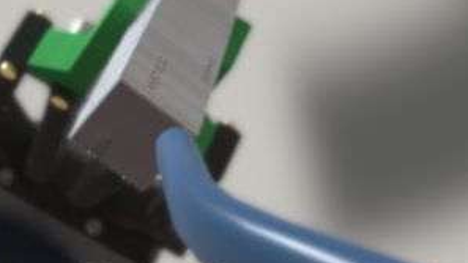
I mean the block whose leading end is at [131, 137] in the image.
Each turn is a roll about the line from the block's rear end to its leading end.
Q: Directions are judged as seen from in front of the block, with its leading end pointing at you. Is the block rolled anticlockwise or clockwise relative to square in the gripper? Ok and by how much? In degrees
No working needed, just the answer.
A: clockwise, 7 degrees
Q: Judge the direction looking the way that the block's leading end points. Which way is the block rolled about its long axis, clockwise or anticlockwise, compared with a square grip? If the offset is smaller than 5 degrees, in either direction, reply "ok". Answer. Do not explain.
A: anticlockwise
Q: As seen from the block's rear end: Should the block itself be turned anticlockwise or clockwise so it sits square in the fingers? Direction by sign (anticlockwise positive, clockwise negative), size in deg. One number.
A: -7
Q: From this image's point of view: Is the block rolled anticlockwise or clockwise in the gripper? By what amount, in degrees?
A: clockwise, 7 degrees
